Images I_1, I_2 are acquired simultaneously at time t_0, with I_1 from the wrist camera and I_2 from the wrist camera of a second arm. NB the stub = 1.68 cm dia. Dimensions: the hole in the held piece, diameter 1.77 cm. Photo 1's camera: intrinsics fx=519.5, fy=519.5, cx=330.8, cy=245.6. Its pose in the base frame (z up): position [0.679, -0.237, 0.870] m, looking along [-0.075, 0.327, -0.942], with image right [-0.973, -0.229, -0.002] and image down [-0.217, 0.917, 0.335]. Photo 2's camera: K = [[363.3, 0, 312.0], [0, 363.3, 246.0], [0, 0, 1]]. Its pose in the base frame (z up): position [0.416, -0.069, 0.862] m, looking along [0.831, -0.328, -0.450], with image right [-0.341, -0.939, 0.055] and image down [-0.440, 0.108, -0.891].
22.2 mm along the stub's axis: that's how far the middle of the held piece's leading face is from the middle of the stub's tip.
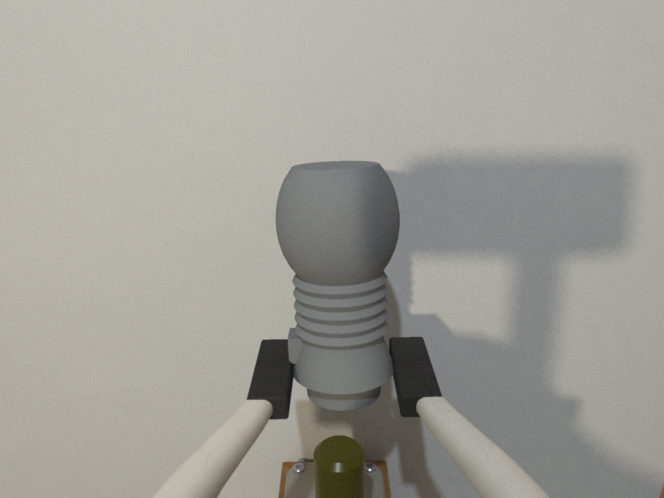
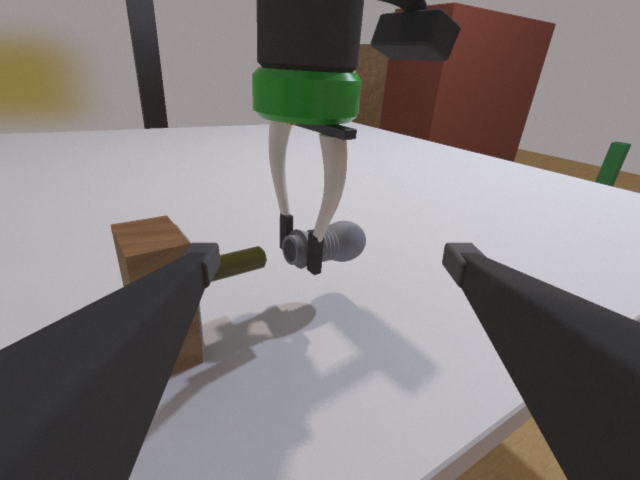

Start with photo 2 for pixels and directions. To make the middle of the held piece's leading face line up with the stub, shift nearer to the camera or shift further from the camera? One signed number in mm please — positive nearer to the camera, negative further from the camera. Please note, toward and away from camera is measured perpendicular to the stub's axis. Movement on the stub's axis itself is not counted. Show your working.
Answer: Photo 2: leading end at (289, 250), stub at (262, 256)
Photo 1: leading end at (343, 391), stub at (339, 448)
Let g be the gap along the axis, d the offset away from photo 2's camera, and s the offset downward in photo 2
s ≈ 0.8 mm
In photo 2 it looks 21.0 mm out along the axis: 0.92 g - 0.4 d = 21.0
In photo 1 it looks 1.9 mm across the axis (right is positive): -0.85 d + 0.52 s = 1.9
Solving: g = 22.1 mm, d = -1.7 mm
=> -1.7

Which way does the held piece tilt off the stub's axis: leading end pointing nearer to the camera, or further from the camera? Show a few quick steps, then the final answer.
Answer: Leading end at (289, 250)
50 mm back along its center line: (339, 241)
If it were straight, that would be at (340, 237)
The difference has a component of 2.2 px further from the camera
At about 0.7 px/mm, that's 2.2 / 0.7 = 3.1 mm
Its back end leans asin(3.1 / 50) = 4° that way, so its leading end points nearer to the camera
=> nearer

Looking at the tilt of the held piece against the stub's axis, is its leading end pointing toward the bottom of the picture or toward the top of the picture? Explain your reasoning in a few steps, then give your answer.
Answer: Leading end at (289, 250)
50 mm back along its center line: (339, 241)
If it were straight, that would be at (340, 237)
The difference has a component of 3.9 px toward the bottom of the picture
At about 1.18 px/mm, that's 3.9 / 1.18 = 3.3 mm
Its back end leans asin(3.3 / 50) = 4° that way, so its leading end points toward the top of the picture
=> up

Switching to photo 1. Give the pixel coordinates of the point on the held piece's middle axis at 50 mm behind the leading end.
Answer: (338, 235)

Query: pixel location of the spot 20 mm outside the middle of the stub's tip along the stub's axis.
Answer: (338, 396)

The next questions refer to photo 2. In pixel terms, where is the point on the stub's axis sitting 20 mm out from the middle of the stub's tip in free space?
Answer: (285, 250)

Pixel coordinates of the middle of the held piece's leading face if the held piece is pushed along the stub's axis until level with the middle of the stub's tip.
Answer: (263, 257)

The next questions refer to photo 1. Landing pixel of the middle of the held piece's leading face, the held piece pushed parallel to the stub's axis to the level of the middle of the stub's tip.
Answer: (344, 448)

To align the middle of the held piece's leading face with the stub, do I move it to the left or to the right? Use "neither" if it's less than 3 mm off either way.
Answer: neither

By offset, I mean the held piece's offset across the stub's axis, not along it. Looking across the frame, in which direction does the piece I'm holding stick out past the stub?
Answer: To the right.
